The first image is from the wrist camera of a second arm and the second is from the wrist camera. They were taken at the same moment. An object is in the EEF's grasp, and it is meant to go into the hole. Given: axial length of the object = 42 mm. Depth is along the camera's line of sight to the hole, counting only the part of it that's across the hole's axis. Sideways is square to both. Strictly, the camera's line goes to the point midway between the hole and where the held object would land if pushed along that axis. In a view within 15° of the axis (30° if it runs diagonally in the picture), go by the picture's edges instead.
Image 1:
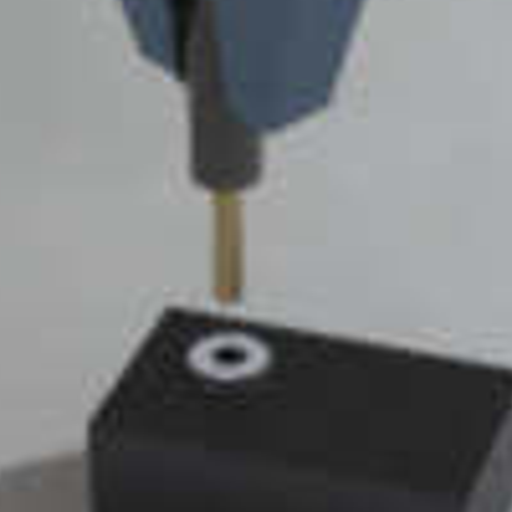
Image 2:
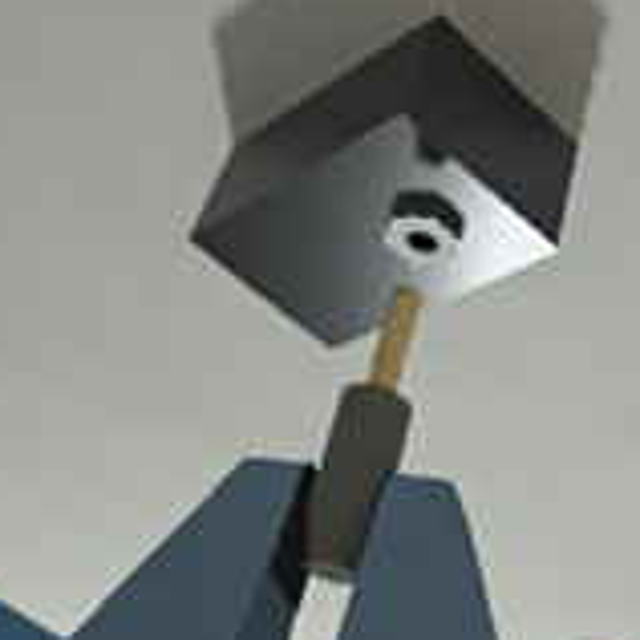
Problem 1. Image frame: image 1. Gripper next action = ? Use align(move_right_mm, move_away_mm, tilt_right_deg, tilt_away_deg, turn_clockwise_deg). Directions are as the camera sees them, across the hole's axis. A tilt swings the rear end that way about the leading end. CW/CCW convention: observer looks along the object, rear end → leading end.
align(0.0, -0.2, 0, 0, 0)
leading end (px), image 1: [228, 299]
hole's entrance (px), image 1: [229, 356]
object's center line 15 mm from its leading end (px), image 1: [227, 195]
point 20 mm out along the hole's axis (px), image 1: [227, 221]
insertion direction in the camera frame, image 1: [0.02, 0.75, 0.66]
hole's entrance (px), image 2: [422, 242]
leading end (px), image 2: [409, 291]
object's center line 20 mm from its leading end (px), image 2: [373, 417]
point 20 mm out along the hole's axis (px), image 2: [387, 360]
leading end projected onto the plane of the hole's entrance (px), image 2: [423, 243]
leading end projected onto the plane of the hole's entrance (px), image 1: [229, 355]
